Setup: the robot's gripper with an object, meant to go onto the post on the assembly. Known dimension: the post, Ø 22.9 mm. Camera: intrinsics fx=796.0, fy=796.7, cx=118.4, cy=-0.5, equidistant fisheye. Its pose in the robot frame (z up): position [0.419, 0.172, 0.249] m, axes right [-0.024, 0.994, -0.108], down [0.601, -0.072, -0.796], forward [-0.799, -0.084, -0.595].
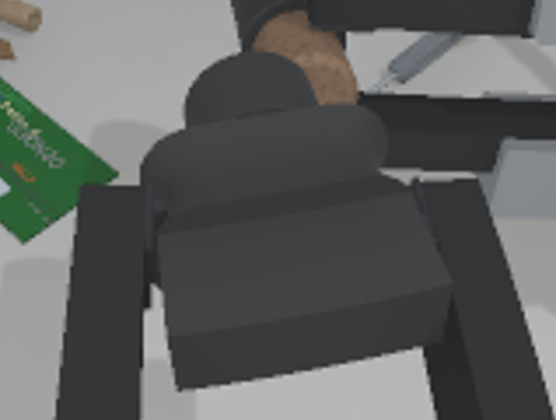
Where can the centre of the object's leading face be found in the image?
[248, 106]
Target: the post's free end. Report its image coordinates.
[312, 101]
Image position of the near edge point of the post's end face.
[304, 66]
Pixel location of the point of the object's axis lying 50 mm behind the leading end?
[293, 268]
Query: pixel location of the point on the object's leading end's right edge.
[311, 87]
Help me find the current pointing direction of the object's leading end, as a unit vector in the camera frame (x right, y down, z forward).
[-0.03, -0.47, 0.88]
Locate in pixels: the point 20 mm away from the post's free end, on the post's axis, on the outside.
[327, 148]
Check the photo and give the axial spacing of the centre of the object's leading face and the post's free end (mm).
3.3 mm
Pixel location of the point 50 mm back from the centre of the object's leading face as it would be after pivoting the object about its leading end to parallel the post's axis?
[274, 250]
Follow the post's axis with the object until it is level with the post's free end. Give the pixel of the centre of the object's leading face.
[247, 98]
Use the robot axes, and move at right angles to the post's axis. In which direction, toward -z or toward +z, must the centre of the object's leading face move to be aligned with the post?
-z
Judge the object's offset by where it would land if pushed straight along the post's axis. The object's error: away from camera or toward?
Toward the camera.
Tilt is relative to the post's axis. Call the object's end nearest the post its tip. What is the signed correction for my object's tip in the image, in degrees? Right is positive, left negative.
3°
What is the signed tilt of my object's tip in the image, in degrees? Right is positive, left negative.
-3°
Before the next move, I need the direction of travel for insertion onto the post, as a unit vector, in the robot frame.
[-0.97, 0.00, -0.25]
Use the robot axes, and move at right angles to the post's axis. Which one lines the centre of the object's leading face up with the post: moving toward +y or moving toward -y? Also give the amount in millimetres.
+y, 15.2 mm
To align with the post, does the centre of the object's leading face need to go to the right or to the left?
right
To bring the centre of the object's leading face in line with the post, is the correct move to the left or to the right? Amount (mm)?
right, 14.5 mm
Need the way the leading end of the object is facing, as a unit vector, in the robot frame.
[-0.99, -0.07, -0.15]
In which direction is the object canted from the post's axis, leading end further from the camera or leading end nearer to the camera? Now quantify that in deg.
nearer, 6°
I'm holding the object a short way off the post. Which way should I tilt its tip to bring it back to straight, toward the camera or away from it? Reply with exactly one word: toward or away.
away
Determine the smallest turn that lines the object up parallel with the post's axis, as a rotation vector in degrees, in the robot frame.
[1, -6, -4]
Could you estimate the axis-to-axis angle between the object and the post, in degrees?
7°
